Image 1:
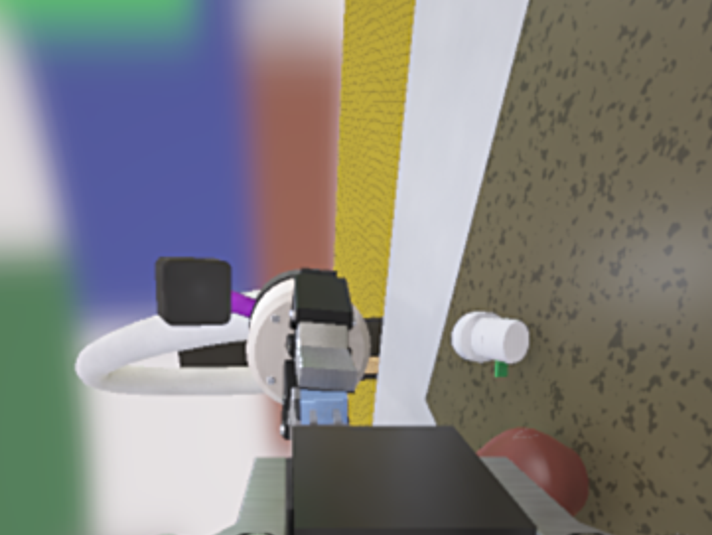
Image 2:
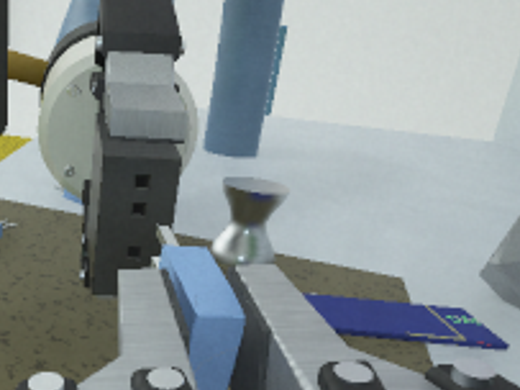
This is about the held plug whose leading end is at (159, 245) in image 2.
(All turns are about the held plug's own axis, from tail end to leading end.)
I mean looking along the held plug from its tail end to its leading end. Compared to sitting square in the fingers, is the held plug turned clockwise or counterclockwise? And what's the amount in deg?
8 degrees clockwise
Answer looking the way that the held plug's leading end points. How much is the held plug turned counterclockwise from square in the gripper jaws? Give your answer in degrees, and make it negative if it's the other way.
-8
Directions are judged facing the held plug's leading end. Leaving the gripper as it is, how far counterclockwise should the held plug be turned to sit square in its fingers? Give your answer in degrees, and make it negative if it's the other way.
-8
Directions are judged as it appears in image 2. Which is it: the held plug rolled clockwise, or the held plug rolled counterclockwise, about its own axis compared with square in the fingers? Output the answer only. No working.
clockwise
